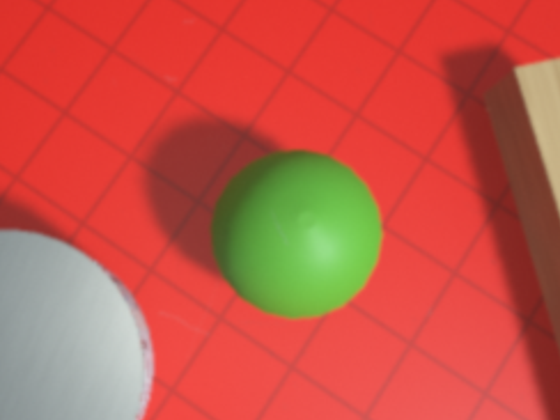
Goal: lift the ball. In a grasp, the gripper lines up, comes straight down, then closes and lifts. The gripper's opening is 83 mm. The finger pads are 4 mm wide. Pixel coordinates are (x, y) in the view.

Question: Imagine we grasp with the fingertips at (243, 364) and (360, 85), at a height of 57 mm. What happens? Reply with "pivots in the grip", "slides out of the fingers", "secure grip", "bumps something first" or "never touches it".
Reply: never touches it
